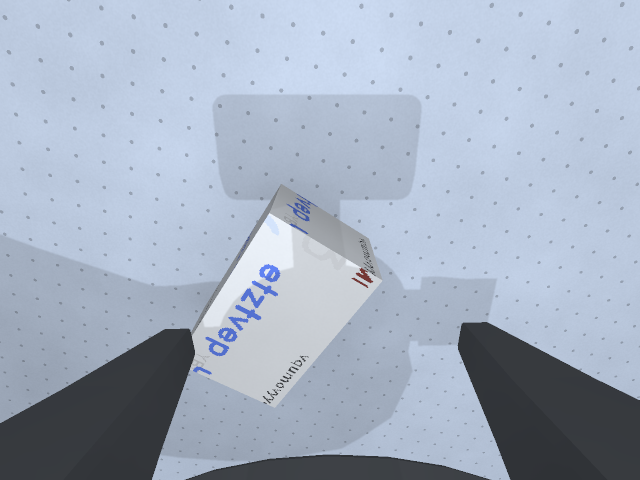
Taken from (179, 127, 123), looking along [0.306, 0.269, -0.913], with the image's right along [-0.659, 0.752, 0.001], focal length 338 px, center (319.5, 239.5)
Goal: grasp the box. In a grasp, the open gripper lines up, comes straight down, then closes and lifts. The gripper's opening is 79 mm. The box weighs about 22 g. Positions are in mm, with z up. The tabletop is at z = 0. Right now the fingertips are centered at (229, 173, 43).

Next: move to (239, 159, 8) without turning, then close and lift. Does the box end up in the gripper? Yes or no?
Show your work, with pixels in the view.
Open fingertips: (178, 276) and (381, 271)
Their height above the table: 8 mm
Way in: clear.
The fingers overlap it by 24 mm from their tips.
Width at the pads: 57 mm
Once gripped, the pads press on it about 10° from head-on.
Weight: about 22 g
Center of mass: (278, 296), 6 mm horizontally from the middle of where it's gripped
The pads can hold that.
Answer: Yes
